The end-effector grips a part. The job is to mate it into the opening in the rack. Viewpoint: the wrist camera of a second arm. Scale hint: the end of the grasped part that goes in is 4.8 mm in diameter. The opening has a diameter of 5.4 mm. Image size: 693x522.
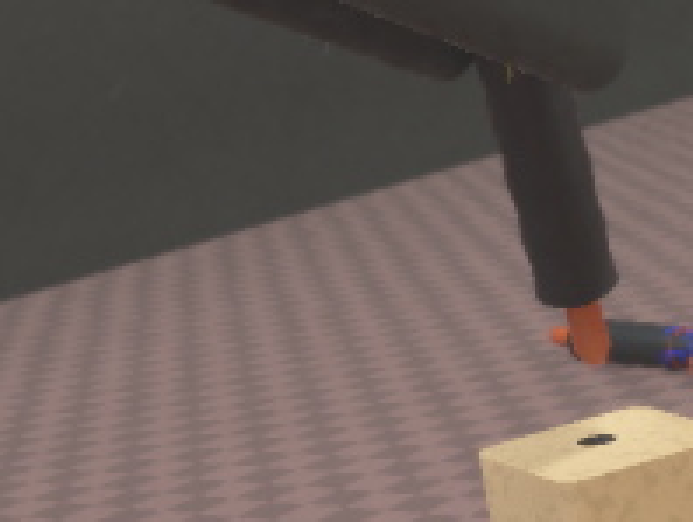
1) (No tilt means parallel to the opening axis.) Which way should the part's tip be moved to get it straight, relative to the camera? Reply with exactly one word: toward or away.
toward
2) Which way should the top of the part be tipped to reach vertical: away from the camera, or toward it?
away
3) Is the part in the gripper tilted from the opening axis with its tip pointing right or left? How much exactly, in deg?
right, 6°
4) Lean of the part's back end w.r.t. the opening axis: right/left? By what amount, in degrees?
left, 6°
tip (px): (596, 361)
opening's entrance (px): (597, 440)
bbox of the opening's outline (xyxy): [577, 434, 617, 446]
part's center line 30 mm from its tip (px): (543, 150)
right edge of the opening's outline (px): (617, 437)
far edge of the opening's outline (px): (596, 435)
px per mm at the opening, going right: 7.4
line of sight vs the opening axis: 75°
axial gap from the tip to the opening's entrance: 11.1 mm
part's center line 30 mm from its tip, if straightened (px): (565, 127)
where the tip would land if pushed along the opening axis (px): (607, 442)
